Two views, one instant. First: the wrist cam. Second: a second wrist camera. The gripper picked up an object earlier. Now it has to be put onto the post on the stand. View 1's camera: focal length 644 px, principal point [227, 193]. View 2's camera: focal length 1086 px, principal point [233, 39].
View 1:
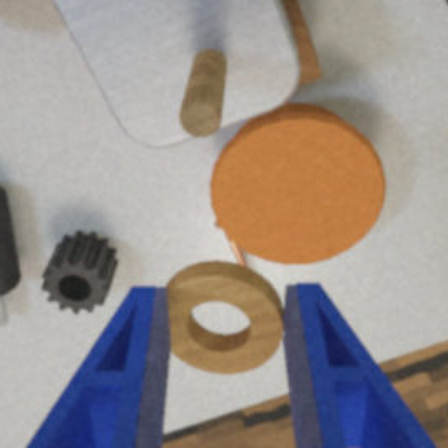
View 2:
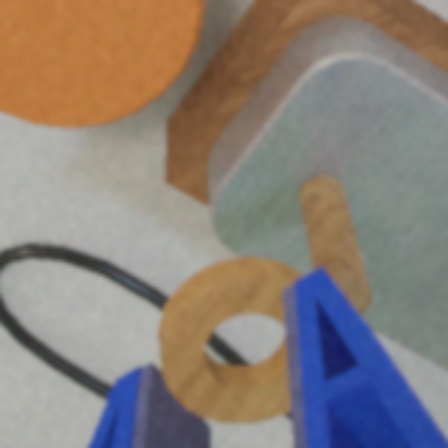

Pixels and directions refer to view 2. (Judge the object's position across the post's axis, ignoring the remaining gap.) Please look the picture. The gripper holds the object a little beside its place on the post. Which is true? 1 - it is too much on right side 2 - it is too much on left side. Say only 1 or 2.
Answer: 2
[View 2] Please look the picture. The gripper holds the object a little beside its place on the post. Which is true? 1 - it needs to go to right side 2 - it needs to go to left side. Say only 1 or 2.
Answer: 1
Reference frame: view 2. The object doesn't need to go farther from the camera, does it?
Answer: Yes, it does.
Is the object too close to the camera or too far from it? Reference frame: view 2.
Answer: Too close
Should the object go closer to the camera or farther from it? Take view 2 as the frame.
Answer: Farther
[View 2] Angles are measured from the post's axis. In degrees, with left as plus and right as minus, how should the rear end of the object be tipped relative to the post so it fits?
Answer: +4.9°
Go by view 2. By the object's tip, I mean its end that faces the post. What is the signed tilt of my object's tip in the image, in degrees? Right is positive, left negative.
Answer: -4.9°
